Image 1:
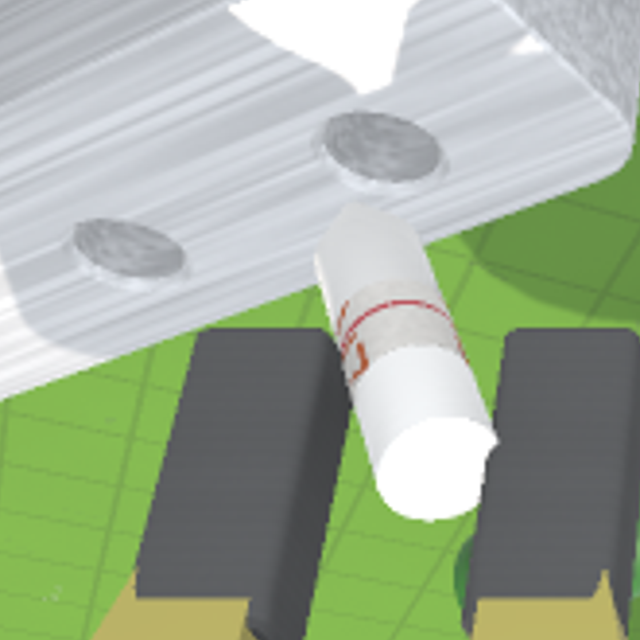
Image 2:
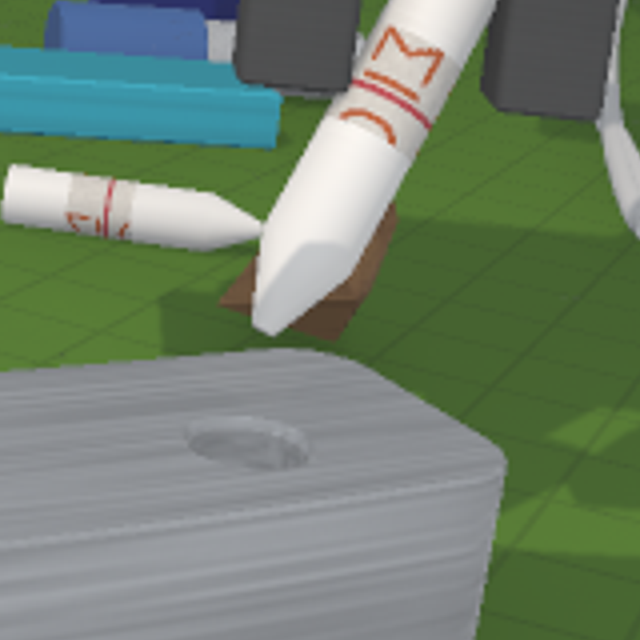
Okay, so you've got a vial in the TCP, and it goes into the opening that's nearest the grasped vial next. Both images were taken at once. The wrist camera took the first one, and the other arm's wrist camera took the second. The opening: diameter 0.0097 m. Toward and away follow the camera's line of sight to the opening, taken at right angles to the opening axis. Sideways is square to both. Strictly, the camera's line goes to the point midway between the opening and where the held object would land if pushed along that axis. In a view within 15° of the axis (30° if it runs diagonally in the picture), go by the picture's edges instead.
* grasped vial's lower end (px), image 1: (354, 213)
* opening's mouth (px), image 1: (380, 155)
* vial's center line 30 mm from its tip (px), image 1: (424, 419)
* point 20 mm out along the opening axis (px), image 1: (337, 354)
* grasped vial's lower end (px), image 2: (262, 330)
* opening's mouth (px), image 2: (249, 441)
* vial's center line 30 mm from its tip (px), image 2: (433, 19)
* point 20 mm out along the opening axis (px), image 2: (281, 206)
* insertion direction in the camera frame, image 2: [-0.12, 0.97, 0.20]
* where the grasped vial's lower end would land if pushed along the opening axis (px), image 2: (249, 427)
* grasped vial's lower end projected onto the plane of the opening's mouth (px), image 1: (372, 131)
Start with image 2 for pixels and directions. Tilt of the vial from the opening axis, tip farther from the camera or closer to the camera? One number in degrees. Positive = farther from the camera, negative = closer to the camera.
-25.0
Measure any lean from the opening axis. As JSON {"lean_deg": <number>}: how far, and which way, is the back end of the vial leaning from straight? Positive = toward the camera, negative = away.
{"lean_deg": -25.0}
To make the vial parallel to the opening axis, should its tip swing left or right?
right
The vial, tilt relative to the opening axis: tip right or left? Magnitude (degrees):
left, 21.2°
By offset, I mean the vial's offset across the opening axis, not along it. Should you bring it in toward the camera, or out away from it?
In toward the camera
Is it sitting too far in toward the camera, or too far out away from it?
Too far out away from it
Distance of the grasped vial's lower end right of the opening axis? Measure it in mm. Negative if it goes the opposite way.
0
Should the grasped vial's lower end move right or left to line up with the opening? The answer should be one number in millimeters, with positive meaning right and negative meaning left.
0
